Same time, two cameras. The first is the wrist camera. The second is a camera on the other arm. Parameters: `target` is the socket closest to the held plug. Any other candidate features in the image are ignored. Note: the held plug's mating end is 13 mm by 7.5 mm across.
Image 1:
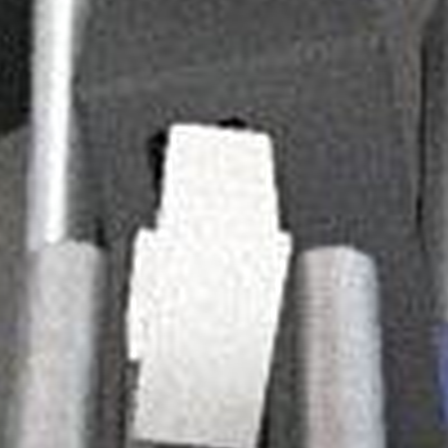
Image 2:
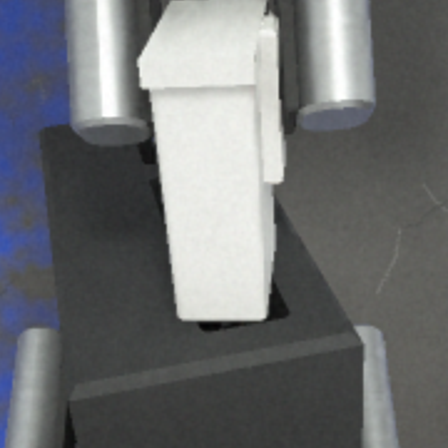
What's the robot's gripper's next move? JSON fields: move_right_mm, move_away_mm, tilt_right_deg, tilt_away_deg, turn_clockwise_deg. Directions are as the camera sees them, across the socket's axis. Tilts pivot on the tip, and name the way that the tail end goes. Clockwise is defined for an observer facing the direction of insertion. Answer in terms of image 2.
{"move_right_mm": 0.0, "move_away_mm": 0.0, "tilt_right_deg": 0, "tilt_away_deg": 0, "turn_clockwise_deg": -19}
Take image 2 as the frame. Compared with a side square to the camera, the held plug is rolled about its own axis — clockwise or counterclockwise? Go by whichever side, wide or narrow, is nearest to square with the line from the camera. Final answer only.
clockwise
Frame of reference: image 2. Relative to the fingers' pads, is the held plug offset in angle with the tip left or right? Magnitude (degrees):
0.0°
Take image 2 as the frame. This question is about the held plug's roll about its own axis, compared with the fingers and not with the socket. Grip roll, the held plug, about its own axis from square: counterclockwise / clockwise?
clockwise
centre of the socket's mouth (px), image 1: (210, 206)
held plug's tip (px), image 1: (210, 208)
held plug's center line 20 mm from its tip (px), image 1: (208, 325)
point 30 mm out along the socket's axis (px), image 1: (207, 398)
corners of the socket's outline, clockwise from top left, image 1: (142, 134), (244, 116), (275, 275), (177, 292)
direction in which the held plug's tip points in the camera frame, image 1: [-0.03, -0.35, 0.94]
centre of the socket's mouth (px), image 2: (229, 283)
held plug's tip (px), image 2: (229, 279)
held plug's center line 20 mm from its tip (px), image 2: (211, 60)
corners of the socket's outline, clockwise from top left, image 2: (174, 254), (253, 240), (292, 316), (201, 333)
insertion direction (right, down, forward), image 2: [0.08, 0.83, 0.55]
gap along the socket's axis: 0 mm
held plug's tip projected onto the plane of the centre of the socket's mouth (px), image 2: (229, 283)
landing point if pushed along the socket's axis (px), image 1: (210, 206)
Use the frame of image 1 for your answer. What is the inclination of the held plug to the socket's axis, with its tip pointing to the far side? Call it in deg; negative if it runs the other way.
0.0
